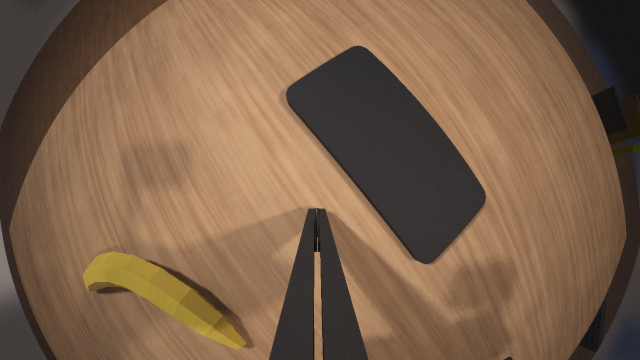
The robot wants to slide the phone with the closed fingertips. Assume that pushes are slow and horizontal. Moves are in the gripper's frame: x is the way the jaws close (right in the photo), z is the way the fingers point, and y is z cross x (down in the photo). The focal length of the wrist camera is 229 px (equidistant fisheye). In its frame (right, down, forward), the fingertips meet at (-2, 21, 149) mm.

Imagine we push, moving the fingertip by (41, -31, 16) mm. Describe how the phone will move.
It slides along with almost no turn.
